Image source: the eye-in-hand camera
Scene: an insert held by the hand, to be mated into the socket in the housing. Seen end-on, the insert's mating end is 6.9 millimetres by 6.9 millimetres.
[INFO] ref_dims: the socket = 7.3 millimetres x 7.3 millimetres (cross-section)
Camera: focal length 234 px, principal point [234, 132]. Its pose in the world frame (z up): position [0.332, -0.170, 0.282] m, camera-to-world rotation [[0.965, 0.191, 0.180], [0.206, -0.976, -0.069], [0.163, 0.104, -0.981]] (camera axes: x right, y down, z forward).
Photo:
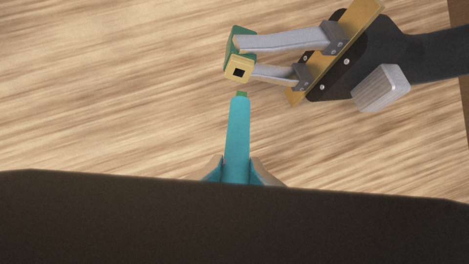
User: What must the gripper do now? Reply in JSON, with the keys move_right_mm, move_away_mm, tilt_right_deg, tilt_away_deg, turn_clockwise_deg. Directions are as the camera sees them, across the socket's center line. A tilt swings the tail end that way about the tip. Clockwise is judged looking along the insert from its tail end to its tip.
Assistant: {"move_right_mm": -2.6, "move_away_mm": 6.2, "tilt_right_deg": 0, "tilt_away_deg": 0, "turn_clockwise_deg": 7}
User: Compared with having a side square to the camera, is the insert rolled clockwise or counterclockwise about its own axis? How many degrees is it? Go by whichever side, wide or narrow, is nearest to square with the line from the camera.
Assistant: Unclear from this view: probably between 40° clockwise and 5° clockwise. I'd look again from closer, or from another side.
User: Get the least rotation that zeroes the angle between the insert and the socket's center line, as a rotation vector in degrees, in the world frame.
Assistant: [0, 0, 0]
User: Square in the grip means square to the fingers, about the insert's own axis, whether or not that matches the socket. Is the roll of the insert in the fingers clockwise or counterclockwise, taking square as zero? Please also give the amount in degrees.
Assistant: Can't tell exactly from this view: somewhere between 25° clockwise and 10° counterclockwise. I'd look again from closer, or from another side.
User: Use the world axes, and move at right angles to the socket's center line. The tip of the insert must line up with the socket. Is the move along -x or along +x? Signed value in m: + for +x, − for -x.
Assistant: -0.0012
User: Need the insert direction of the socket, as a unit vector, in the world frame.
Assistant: [0.00, 0.80, -0.60]
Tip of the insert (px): [240, 94]
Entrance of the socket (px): [238, 72]
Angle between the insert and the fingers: 51°
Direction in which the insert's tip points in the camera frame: [0.07, -0.84, 0.54]
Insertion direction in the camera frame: [0.07, -0.84, 0.54]
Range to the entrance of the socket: 18.2 cm
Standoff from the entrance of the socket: 0.0268 m
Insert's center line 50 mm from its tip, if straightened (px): [236, 162]
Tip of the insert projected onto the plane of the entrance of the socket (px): [242, 66]
